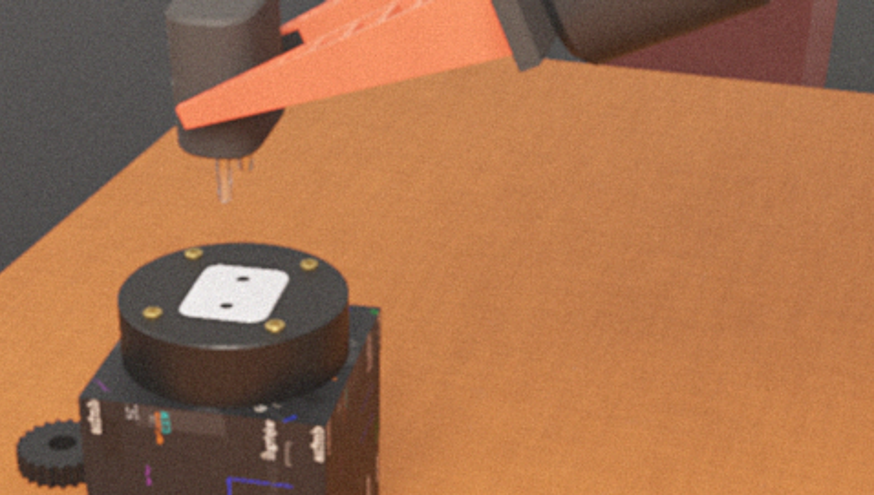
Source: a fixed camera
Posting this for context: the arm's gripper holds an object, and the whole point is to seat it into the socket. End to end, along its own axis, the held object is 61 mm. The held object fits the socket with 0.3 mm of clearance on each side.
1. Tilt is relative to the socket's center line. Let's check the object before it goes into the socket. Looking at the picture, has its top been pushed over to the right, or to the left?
Left

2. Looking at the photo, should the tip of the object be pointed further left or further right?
It should be pointed further left.

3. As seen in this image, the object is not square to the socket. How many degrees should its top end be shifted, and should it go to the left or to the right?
2 degrees, to the right

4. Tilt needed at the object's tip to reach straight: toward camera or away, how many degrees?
Toward, 5°

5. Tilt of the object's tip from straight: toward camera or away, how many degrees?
Away, 5°

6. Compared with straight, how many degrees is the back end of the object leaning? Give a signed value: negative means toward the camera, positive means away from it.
-5°

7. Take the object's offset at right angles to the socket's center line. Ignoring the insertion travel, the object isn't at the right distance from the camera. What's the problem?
It's too close to the camera.

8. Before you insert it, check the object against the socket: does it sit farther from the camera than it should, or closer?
Closer

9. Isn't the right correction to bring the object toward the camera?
No

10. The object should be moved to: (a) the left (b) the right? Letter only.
a

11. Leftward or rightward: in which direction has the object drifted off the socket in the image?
Rightward
